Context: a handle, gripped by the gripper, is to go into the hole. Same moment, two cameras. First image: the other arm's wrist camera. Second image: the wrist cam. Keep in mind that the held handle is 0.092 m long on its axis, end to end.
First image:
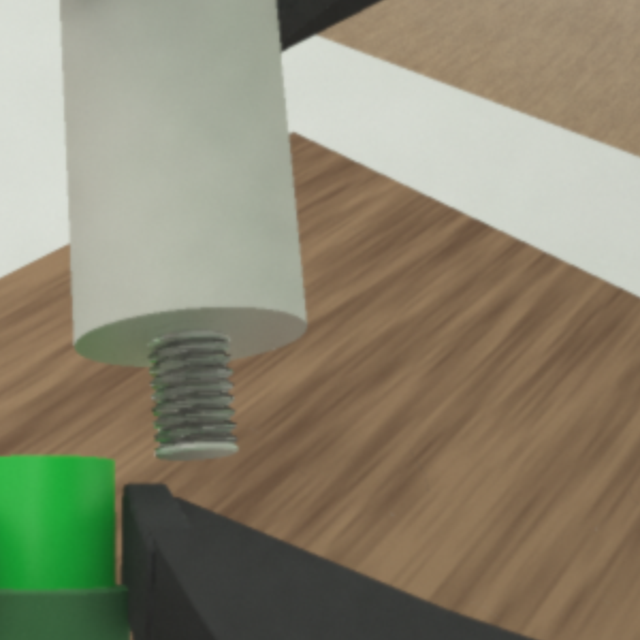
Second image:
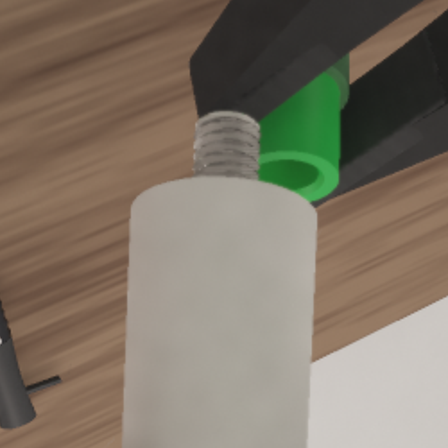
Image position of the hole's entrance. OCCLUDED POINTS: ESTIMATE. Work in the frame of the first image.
(41, 461)
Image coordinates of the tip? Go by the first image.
(196, 455)
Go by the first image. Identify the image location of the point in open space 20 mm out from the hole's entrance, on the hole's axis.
(41, 297)
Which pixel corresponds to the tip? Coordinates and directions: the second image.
(227, 127)
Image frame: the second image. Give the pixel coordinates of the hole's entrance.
(285, 179)
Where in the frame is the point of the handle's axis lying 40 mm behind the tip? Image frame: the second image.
(217, 395)
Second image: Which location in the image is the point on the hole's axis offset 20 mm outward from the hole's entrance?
(283, 294)
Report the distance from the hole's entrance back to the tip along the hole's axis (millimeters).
0.4 mm
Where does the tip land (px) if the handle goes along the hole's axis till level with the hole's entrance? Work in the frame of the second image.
(227, 124)
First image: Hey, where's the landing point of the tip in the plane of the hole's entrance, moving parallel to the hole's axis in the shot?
(196, 458)
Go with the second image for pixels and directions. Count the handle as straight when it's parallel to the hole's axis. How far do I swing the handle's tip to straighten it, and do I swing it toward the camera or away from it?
4°, away from the camera
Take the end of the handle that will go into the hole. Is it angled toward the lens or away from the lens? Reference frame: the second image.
Toward the lens
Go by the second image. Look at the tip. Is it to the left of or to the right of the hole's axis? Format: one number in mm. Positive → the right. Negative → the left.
-9.4
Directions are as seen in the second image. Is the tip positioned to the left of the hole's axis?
Yes
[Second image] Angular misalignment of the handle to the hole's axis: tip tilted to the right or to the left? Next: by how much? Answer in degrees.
0°
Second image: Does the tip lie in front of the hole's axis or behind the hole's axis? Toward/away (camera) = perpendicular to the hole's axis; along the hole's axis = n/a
In front
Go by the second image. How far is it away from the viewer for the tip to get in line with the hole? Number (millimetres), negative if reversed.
15.8
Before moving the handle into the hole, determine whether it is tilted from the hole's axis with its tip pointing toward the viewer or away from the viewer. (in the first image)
Toward
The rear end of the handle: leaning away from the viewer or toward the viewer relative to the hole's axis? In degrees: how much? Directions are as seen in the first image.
Away, 3°
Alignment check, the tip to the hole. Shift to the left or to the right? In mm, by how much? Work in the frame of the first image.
Left, 18.3 mm
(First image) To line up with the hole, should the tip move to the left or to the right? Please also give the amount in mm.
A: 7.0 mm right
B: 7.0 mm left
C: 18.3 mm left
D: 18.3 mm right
C
